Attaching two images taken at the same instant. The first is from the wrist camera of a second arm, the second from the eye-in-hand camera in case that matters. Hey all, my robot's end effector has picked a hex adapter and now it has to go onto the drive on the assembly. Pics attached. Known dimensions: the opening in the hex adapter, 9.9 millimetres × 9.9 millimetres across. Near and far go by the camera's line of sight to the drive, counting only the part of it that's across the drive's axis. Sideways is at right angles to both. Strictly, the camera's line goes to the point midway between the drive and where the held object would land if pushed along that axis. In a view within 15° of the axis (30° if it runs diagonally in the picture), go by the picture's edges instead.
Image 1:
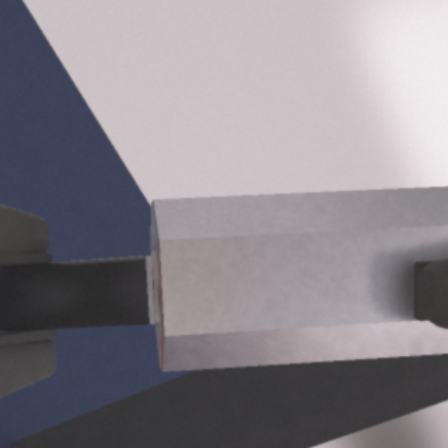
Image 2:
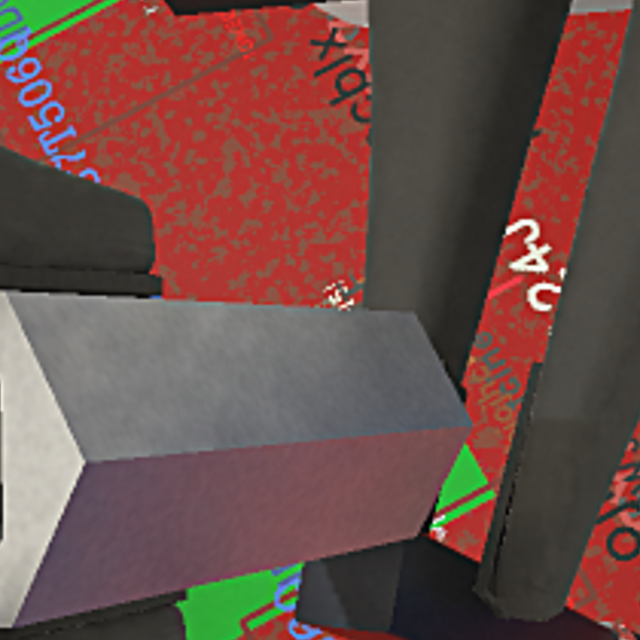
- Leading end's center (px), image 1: [155, 286]
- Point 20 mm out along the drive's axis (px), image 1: [298, 281]
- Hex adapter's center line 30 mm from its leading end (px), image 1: [388, 273]
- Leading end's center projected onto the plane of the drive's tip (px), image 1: [130, 287]
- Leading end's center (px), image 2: [361, 424]
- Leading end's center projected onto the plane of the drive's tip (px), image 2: [378, 434]
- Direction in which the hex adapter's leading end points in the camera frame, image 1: [-1.00, 0.06, -0.08]
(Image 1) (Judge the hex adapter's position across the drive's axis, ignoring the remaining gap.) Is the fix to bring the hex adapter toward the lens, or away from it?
Away from the lens, 12 mm.
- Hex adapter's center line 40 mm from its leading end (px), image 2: [45, 449]
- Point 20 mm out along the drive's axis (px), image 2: [224, 521]
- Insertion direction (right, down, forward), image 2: [0.43, 0.27, 0.86]
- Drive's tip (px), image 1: [157, 289]
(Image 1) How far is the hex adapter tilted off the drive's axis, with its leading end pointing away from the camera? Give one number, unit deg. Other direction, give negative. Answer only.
-18.3
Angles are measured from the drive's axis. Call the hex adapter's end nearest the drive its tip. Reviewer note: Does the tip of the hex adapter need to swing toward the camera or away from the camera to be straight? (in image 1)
The tip needs to swing 18.3° away from the camera.
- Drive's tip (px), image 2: [349, 573]
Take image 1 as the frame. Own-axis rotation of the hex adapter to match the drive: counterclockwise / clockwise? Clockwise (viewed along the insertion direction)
Clockwise
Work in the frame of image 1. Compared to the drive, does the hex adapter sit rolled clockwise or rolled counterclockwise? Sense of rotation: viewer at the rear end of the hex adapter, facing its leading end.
Counterclockwise
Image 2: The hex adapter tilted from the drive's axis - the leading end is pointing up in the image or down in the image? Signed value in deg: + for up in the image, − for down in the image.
17.3
